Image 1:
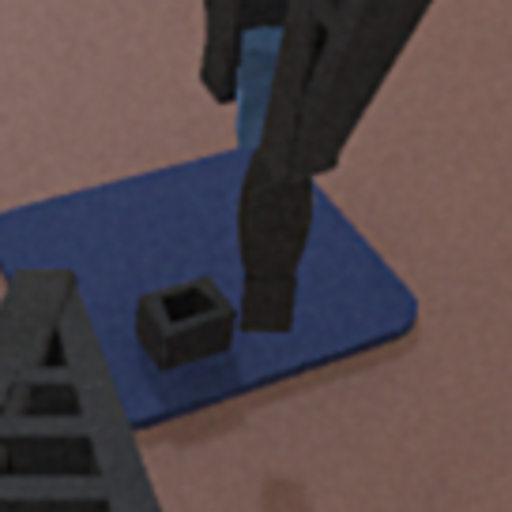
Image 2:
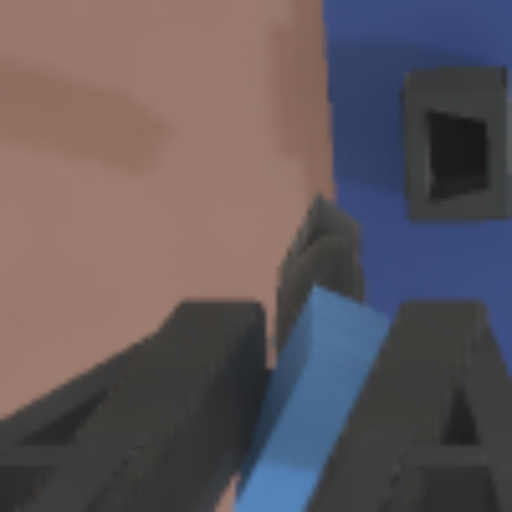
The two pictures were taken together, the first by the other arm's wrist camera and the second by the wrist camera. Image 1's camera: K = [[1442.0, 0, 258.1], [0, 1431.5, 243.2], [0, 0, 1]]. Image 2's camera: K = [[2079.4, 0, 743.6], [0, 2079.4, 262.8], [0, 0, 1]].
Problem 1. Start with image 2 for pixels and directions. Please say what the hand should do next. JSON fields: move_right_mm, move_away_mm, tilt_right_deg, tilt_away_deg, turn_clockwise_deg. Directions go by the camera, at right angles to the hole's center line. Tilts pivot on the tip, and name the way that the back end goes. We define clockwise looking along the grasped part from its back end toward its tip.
{"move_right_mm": 9.3, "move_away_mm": -9.4, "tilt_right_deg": -5, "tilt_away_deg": 1, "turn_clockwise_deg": -28}
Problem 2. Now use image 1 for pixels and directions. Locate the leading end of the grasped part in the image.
(264, 322)
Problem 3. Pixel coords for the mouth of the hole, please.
(187, 303)
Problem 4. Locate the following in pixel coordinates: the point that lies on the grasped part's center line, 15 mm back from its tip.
(272, 241)
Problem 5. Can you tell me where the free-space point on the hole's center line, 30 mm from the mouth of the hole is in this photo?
(205, 149)
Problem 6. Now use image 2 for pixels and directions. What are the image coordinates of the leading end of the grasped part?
(323, 239)
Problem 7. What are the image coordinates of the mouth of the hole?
(456, 156)
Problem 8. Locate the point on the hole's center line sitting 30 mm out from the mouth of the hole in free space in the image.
(437, 259)
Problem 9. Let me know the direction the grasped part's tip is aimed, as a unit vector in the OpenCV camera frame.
[-0.17, -0.31, 0.94]
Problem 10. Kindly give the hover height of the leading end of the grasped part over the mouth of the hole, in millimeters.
4 mm
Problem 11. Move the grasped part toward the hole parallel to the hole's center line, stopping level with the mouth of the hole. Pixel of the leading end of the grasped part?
(328, 225)
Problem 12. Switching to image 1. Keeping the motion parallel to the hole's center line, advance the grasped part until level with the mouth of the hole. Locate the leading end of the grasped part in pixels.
(261, 342)
